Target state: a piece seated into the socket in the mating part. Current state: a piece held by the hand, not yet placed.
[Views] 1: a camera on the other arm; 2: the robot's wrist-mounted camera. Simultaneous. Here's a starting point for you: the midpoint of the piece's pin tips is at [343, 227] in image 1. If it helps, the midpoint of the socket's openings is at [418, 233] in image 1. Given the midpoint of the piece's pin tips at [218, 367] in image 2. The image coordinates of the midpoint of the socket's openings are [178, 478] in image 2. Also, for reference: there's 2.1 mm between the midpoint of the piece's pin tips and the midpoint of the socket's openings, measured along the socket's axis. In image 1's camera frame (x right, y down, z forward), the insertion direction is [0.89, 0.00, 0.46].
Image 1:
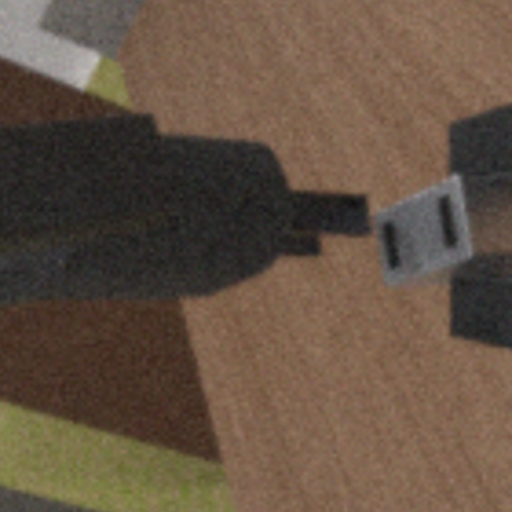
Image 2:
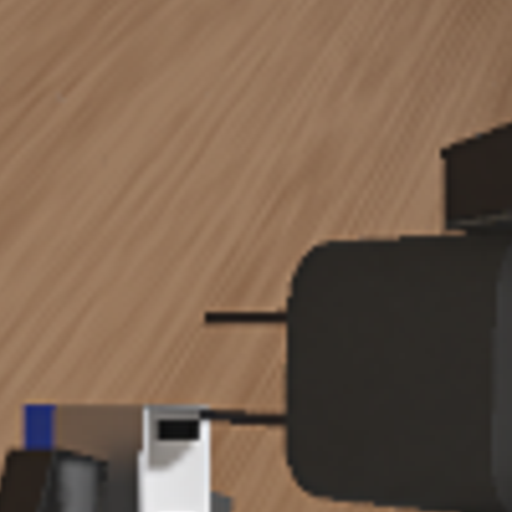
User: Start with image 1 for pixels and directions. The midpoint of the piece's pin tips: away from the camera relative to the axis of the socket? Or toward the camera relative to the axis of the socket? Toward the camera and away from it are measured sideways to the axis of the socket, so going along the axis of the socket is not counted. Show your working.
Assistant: Image 1: tip at [343, 227], socket at [418, 233]
Image 2: tip at [218, 367], socket at [178, 478]
Let g be the gap along the axis, d the offset away from image 1's camera, and s the offset downward in image 1
s ≈ -0.7 mm
In image 1 it looks 11.8 mm out along the axis: 0.75 g + 0.66 d = 11.8
In image 2 it looks -14.9 mm across the axis (down is positive): -0.98 d - 0.21 s = -14.9
Solving: g = 2.2 mm, d = 15.4 mm
Answer: away
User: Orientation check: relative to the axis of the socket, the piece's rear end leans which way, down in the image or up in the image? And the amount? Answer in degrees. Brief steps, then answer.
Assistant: Tip at [343, 227]
30 mm back along its center line: [173, 221]
If it were straight, that would be at [170, 223]
The difference has a component of 2.2 px up in the image
At about 7.19 px/mm, that's 2.2 / 7.19 = 0.3 mm
Its rear end leans asin(0.3 / 30) = 1° that way, so its tip points down in the image
Answer: up, 1°
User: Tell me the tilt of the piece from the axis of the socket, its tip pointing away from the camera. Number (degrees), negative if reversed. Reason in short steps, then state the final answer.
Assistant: Tip at [343, 227]
30 mm back along its center line: [173, 221]
If it were straight, that would be at [170, 223]
The difference has a component of 3.5 px toward the camera
At about 3.23 px/mm, that's 3.5 / 3.23 = 1.1 mm
Its rear end leans asin(1.1 / 30) = 2° that way, so its tip points away from the camera
Answer: 2
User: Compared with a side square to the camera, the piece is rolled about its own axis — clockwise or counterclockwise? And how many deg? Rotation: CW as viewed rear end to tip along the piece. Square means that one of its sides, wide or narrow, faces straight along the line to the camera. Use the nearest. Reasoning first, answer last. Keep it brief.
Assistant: Across its tip, its midline runs from [340, 207] to [346, 246]
Square to the camera, that would run from [343, 206] to [342, 247]
So it's rolled about 17° counterclockwise
Answer: counterclockwise, 17°
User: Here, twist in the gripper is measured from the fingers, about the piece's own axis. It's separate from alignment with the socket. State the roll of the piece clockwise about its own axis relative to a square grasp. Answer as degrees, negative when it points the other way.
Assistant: 0
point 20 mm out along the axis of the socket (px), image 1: [304, 231]
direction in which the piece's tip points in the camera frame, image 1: [0.87, 0.01, 0.49]
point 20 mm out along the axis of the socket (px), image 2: [287, 485]
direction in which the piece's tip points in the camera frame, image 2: [-0.61, -0.04, 0.79]
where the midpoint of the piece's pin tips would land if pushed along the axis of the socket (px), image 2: [207, 367]
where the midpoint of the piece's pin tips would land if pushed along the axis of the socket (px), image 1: [353, 227]
